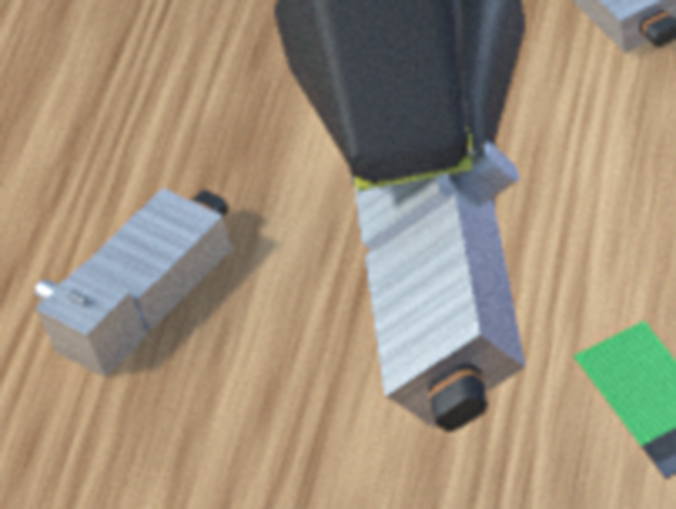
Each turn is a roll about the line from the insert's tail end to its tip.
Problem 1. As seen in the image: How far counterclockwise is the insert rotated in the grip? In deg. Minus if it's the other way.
+31
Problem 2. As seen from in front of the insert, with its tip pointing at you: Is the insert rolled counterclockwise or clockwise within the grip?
counterclockwise
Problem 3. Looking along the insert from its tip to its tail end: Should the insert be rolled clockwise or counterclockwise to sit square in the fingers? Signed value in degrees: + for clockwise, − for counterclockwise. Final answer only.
+31
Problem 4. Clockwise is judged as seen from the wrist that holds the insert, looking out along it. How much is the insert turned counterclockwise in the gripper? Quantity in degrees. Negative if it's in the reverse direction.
-31
